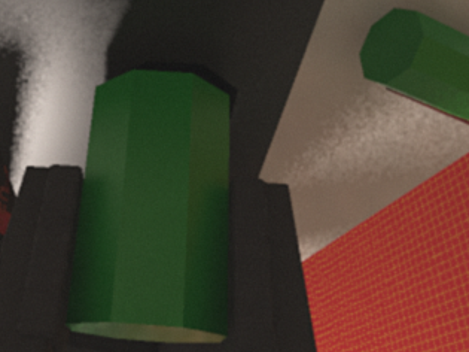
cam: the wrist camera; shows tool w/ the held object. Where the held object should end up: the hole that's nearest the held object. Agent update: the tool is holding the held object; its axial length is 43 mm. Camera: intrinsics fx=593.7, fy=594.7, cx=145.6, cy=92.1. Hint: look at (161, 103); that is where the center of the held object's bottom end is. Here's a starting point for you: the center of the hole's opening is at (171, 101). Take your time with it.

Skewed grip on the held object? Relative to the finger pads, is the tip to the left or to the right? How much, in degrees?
0°
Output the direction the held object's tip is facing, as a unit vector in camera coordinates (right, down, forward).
[0.07, -0.89, 0.46]
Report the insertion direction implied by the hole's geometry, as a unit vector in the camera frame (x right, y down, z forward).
[0.05, -0.81, 0.58]
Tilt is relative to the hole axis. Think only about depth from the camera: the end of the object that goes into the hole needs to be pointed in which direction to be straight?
Away from the camera
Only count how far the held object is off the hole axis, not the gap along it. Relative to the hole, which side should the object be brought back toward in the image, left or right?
Right
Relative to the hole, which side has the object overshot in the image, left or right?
Left
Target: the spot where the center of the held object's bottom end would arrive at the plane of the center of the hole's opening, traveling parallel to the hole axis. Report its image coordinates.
(161, 89)
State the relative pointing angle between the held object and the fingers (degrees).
12°
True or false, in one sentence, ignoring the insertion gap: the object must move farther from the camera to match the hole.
True, it must move farther from the camera.
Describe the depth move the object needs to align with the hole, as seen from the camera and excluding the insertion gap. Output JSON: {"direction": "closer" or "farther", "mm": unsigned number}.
{"direction": "farther", "mm": 4}
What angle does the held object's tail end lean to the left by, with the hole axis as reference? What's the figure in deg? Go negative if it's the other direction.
2
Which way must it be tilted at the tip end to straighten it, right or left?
left
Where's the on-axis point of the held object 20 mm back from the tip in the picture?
(154, 200)
